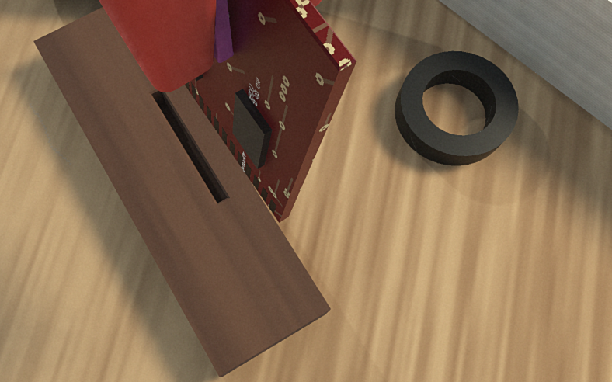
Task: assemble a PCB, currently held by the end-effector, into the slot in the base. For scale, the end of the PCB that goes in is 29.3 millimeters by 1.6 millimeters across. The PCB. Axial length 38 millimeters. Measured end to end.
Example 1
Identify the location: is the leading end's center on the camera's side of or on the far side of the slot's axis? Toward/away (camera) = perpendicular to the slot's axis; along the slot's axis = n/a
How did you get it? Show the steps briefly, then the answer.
Leading end at (226, 137), slot at (188, 143)
Gap along the axis ≈ 37.7 mm
Pushed straight in, it lands at (236, 215)
Its miss has a component of 80.5 px towards the camera
Scale that way ≈ 4.37 px/mm
Offset = 80.5 / 4.37 = 18.4 mm
=> camera's side
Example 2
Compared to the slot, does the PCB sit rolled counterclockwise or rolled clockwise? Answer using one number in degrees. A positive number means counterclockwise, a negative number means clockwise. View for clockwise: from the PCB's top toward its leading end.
+3
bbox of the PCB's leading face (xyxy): [168, 57, 288, 223]
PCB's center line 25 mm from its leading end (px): (231, 26)
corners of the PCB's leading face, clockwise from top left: (168, 62), (178, 57), (288, 217), (278, 223)
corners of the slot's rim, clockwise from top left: (151, 93), (160, 88), (227, 197), (217, 202)
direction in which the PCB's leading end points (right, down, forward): [-0.06, 0.27, 0.96]
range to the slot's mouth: 12.1 cm
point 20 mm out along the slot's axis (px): (174, 97)
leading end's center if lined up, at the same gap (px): (156, 38)
